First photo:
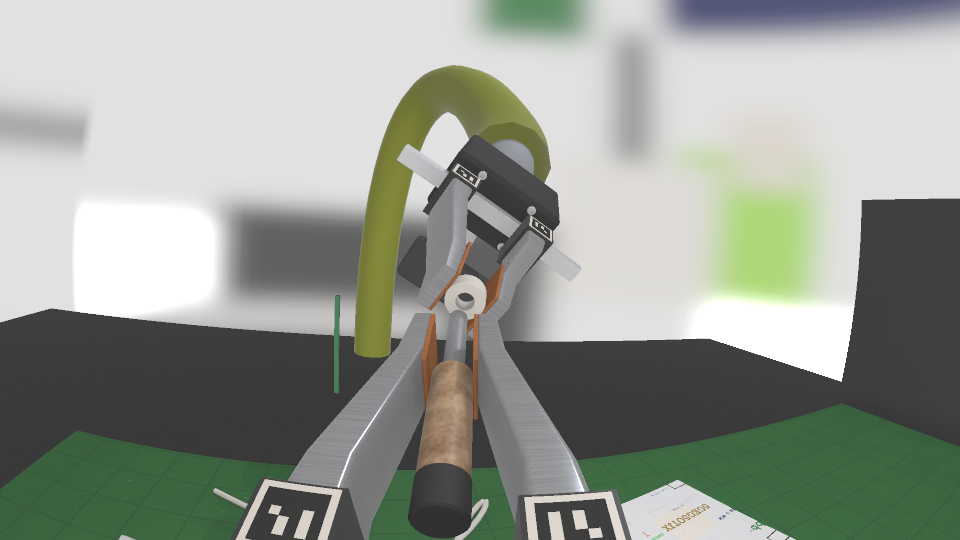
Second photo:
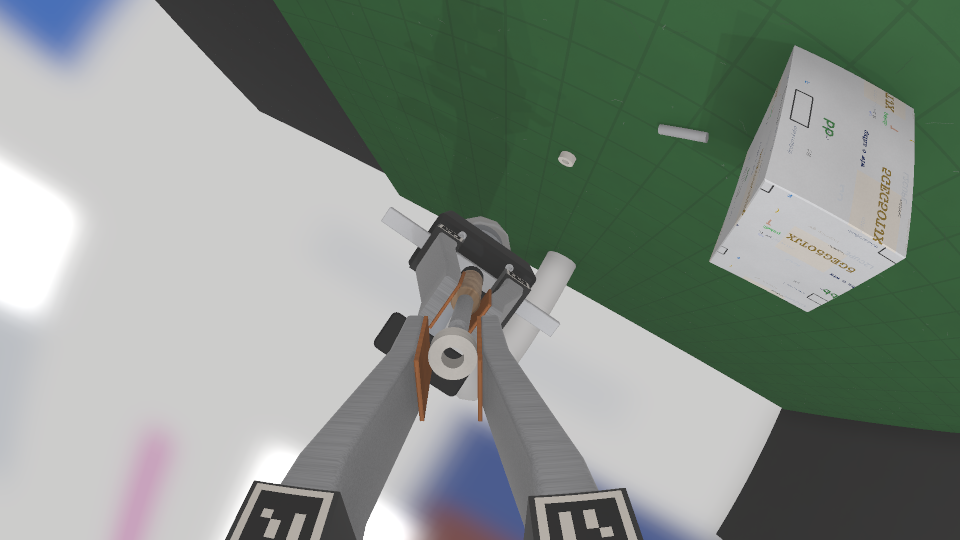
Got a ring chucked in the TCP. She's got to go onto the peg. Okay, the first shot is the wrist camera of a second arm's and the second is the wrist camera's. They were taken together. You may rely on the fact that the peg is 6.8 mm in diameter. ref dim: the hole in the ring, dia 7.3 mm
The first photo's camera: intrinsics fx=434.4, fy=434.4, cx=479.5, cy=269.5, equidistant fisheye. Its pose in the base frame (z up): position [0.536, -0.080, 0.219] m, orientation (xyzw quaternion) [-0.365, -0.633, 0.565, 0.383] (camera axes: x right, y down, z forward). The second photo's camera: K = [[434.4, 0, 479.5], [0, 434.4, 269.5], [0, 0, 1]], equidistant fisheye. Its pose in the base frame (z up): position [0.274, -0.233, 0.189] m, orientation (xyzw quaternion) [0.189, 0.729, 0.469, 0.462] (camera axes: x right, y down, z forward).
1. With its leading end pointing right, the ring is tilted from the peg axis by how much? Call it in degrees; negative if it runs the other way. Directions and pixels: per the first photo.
-3
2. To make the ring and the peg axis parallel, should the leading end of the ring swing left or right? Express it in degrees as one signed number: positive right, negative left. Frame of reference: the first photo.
3
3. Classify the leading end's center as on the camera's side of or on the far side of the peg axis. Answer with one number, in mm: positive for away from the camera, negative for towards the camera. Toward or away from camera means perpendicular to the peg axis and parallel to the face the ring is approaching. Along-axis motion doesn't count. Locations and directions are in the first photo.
-6.2
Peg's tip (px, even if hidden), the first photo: (458, 316)
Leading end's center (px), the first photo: (465, 301)
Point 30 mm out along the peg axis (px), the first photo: (461, 285)
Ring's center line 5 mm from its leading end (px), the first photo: (466, 296)
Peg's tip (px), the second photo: (457, 330)
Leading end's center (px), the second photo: (453, 348)
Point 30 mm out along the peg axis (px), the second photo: (448, 365)
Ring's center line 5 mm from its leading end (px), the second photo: (453, 354)
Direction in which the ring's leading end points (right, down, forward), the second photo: [-0.01, -0.20, 0.98]
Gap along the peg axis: 0.5 mm
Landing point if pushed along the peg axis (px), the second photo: (453, 348)
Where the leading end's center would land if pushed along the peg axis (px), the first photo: (464, 302)
